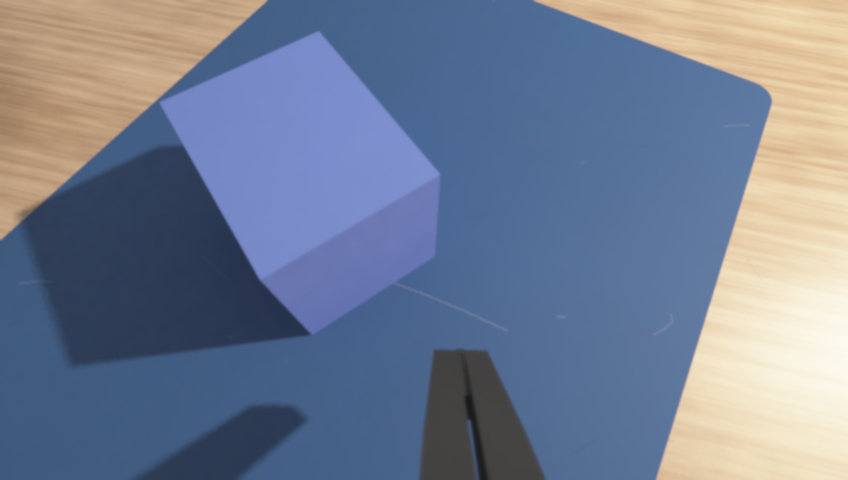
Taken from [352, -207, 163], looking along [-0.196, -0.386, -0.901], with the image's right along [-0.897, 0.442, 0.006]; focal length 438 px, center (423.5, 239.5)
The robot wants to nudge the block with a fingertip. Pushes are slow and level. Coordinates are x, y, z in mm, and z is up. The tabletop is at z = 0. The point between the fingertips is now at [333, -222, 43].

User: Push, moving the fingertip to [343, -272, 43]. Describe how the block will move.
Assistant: It slides along with almost no turn.

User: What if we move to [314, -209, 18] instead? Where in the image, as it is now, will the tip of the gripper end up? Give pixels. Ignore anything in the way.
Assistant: [526, 386]

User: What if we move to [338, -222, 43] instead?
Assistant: [445, 366]

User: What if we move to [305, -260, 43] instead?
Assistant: [481, 208]

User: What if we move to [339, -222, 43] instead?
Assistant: [439, 369]

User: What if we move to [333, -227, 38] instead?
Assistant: [450, 346]

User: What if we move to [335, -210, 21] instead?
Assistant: [469, 413]

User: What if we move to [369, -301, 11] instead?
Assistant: [274, 230]
